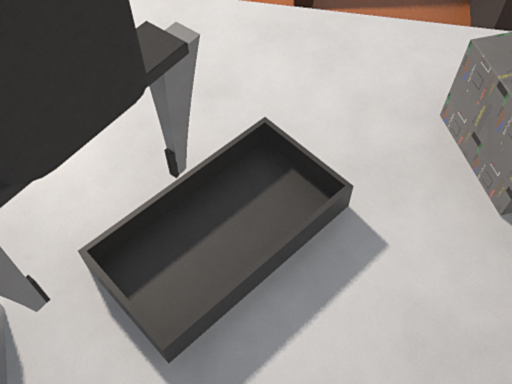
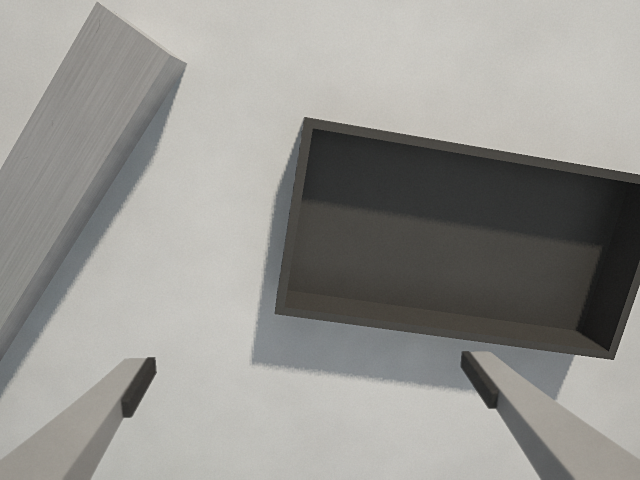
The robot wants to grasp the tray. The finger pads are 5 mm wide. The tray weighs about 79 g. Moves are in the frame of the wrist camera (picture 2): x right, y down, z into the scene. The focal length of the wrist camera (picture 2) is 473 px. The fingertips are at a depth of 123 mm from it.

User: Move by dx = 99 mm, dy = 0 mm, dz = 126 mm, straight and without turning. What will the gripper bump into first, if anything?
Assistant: The tray

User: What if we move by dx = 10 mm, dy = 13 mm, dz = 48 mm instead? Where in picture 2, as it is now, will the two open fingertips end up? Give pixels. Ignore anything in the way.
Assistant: [230, 364] and [448, 359]

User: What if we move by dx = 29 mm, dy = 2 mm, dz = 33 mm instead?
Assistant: [281, 344] and [518, 340]

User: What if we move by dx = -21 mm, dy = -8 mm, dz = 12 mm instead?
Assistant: [95, 324] and [373, 320]

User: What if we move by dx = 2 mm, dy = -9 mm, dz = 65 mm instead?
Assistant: [218, 298] and [417, 296]

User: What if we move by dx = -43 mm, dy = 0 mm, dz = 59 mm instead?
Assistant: [95, 323] and [303, 320]

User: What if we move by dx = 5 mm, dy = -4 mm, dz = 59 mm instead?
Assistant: [223, 313] and [428, 310]

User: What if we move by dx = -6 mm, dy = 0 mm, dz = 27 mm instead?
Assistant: [168, 341] and [417, 337]
